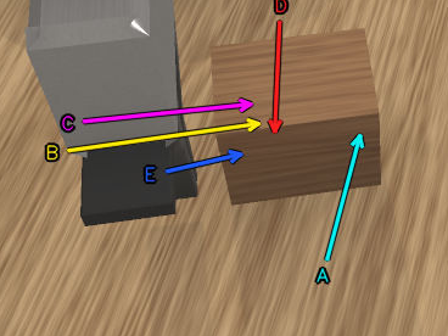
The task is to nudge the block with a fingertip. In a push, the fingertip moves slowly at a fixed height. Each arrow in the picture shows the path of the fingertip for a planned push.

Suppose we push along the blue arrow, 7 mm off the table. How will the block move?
It slides along with almost no turn.
